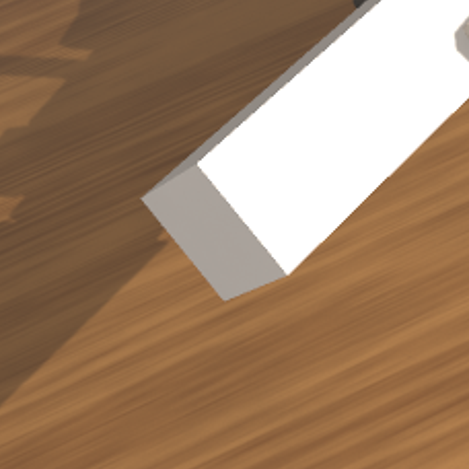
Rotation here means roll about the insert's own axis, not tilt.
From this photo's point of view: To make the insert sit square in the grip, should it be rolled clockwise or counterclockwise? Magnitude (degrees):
17° clockwise
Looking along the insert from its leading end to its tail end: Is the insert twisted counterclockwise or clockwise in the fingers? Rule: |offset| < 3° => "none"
Counterclockwise
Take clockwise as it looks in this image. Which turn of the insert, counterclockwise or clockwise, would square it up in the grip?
Clockwise
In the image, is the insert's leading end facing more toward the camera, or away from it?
Toward
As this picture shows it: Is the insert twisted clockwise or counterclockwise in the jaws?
Counterclockwise
